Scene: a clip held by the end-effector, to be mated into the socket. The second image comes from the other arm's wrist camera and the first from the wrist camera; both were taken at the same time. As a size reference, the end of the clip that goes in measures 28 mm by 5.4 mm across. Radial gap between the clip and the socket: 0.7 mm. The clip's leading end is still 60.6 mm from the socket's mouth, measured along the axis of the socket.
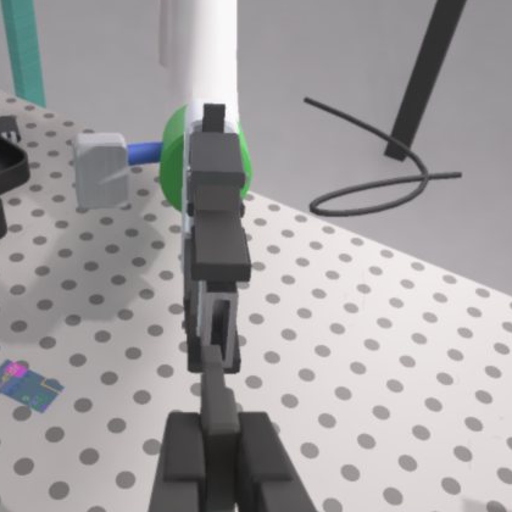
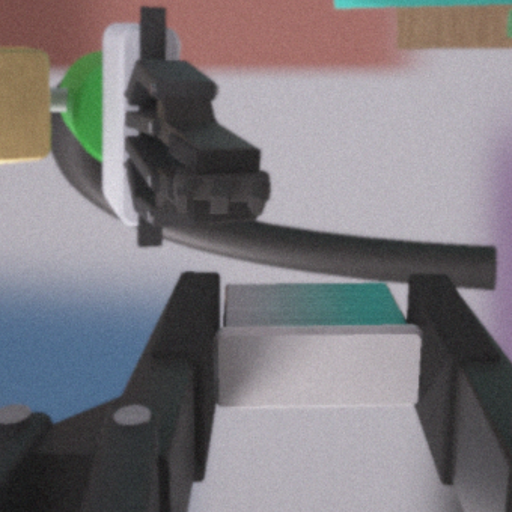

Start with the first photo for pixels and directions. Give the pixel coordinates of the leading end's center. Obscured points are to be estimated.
(209, 380)
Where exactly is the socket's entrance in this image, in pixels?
(219, 331)
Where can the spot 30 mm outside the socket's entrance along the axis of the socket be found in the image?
(224, 375)
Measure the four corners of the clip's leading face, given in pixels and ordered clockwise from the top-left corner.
(200, 345), (219, 345), (217, 413), (200, 413)
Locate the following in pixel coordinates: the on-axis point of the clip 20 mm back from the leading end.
(214, 426)
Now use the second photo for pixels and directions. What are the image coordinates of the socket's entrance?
(306, 310)
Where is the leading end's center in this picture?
(219, 205)
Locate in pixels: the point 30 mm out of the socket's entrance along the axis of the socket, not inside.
(295, 264)
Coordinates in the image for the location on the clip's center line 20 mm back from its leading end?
(221, 191)
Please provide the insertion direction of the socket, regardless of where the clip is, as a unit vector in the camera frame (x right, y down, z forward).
[0.04, 0.21, -0.98]
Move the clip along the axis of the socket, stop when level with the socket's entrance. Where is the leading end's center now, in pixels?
(212, 278)
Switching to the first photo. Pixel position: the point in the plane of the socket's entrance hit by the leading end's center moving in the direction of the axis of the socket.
(203, 286)
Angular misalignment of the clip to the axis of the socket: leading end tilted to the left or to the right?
Left
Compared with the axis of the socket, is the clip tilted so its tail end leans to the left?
No
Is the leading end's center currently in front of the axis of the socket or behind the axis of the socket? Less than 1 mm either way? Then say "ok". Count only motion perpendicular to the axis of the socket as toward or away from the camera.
In front
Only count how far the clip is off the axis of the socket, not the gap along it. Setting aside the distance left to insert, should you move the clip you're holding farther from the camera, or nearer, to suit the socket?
Farther
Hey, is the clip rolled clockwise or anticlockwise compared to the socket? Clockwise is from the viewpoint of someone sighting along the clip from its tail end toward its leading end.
Anticlockwise
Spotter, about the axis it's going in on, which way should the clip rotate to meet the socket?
Clockwise
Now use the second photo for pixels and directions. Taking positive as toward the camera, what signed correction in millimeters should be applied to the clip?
-8.9 mm
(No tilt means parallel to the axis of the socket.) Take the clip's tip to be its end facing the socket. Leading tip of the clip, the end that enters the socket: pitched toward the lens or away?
Toward the lens
